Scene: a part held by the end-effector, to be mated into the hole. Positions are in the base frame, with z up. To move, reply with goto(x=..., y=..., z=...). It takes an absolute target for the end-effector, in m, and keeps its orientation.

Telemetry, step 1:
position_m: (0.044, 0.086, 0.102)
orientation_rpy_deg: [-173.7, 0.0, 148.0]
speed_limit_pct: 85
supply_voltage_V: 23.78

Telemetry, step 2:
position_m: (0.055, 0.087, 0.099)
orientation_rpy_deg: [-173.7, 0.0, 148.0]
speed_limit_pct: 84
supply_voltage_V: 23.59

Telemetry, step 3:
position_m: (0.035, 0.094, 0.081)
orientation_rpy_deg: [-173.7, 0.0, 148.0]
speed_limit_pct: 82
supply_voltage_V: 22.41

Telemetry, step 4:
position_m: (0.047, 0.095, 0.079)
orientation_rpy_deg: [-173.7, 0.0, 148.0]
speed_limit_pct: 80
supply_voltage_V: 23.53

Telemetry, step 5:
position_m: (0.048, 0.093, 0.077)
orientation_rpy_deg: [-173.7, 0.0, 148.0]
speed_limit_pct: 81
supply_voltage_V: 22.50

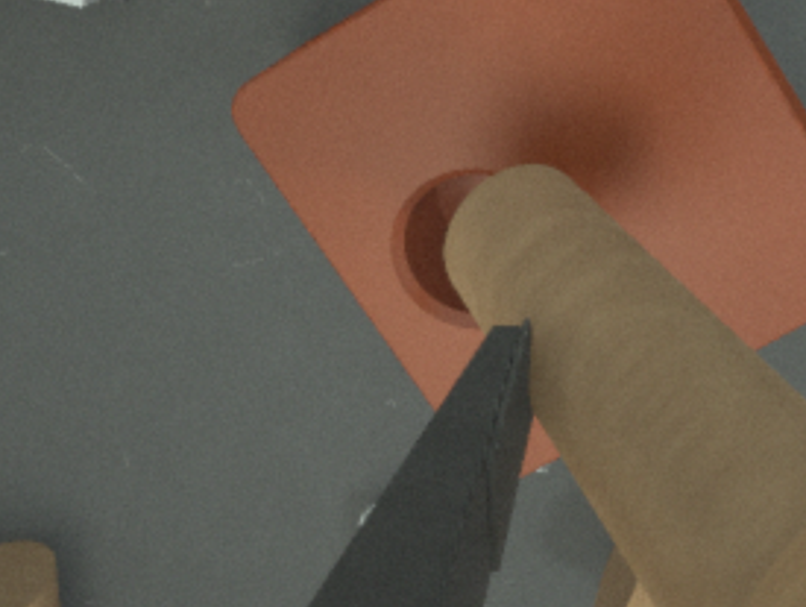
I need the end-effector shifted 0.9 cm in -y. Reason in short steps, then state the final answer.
Now at (0.048, 0.093, 0.077)
Move by (0.000, -0.009, 0.000)
x: 0.048 + 0.000 = 0.048
y: 0.093 - 0.009 = 0.084
z: 0.077 + 0.000 = 0.077
Answer: goto(x=0.048, y=0.084, z=0.077)
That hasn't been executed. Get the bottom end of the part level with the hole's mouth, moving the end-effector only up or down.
goto(x=0.048, y=0.093, z=0.065)
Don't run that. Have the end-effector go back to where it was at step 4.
goto(x=0.047, y=0.095, z=0.079)
